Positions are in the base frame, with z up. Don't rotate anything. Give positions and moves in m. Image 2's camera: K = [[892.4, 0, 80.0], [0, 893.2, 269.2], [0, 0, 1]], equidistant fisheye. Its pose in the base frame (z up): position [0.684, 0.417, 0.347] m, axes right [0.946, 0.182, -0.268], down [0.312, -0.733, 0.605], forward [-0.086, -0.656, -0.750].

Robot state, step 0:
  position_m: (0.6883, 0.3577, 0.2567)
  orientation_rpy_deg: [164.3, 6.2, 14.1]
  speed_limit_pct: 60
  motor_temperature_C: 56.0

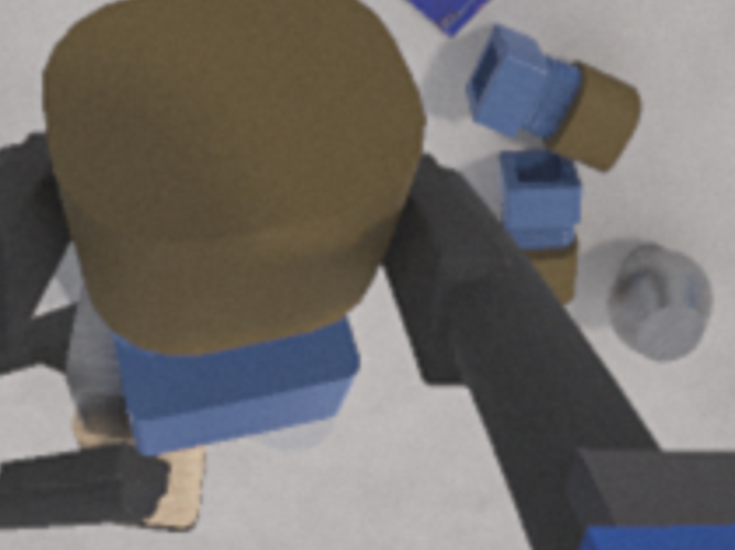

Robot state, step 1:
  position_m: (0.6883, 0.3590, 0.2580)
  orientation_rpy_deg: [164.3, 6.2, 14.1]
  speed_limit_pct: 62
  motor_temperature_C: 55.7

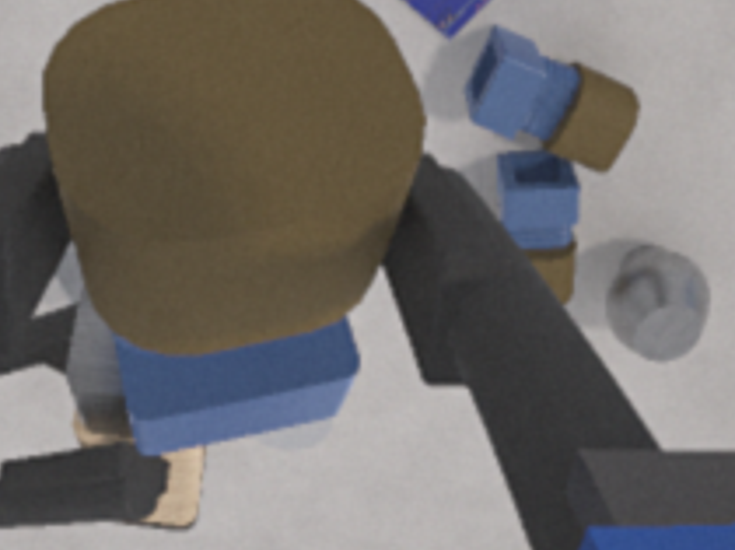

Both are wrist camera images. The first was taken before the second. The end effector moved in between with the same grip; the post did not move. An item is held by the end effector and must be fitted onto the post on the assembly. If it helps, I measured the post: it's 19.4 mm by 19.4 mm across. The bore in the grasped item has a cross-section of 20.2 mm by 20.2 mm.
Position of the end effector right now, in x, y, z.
(0.6883, 0.3590, 0.2580)

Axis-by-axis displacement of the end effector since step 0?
(0.0000, 0.0013, 0.0013)

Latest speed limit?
62%
